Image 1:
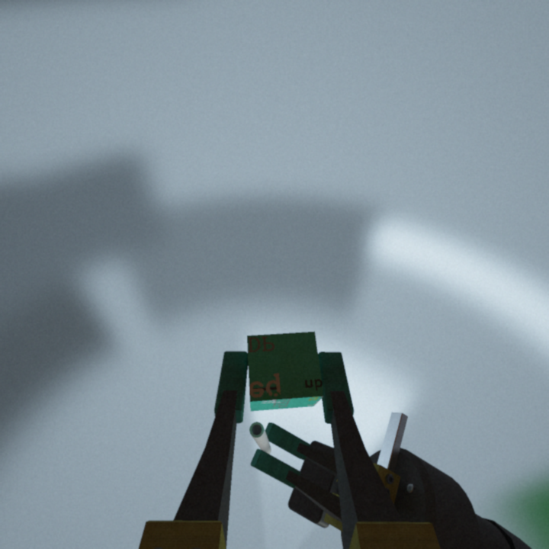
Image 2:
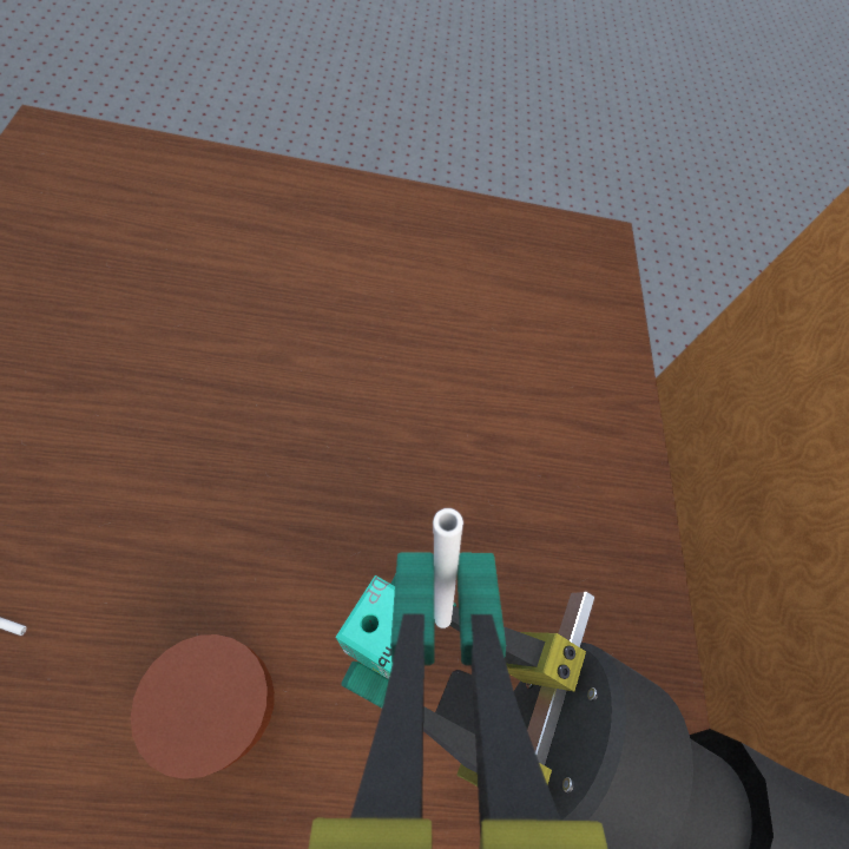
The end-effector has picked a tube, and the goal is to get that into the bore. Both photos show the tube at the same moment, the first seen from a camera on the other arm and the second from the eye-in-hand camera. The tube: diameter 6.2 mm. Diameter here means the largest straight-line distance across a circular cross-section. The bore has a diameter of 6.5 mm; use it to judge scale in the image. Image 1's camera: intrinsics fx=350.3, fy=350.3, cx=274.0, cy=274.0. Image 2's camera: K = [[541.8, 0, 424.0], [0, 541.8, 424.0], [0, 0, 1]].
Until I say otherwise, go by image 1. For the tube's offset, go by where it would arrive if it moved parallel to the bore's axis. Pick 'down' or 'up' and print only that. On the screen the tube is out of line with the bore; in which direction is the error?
down
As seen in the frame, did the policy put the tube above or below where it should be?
Below
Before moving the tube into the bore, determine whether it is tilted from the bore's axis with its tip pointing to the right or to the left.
left
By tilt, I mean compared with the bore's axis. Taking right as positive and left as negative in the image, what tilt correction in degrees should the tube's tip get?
4°
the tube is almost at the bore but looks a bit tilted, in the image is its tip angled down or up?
its tip is angled up.
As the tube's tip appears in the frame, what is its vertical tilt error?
Tip tilted up
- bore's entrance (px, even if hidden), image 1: (286, 371)
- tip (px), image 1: (256, 429)
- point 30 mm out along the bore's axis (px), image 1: (281, 384)
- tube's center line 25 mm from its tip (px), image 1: (260, 436)
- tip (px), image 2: (443, 619)
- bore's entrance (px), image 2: (369, 623)
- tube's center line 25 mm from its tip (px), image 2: (443, 604)
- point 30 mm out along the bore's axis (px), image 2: (360, 597)
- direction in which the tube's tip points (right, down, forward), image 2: [0.02, 0.51, 0.86]
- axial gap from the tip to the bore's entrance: 0.4 mm
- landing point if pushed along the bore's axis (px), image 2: (443, 619)
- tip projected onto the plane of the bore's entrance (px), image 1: (256, 429)
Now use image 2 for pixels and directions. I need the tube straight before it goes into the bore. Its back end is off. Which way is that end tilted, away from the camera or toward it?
Toward the camera.
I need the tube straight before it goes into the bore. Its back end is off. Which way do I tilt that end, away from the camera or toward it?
Away from the camera.
